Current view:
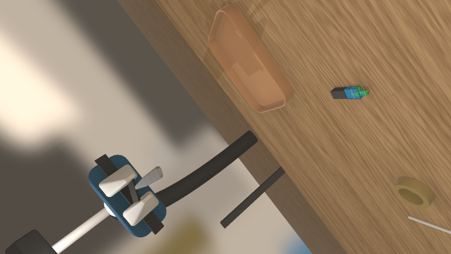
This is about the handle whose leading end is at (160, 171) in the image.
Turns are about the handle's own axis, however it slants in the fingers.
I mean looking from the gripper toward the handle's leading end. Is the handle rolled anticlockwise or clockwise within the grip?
anticlockwise
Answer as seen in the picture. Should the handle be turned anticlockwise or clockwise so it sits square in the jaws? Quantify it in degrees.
anticlockwise, 20°
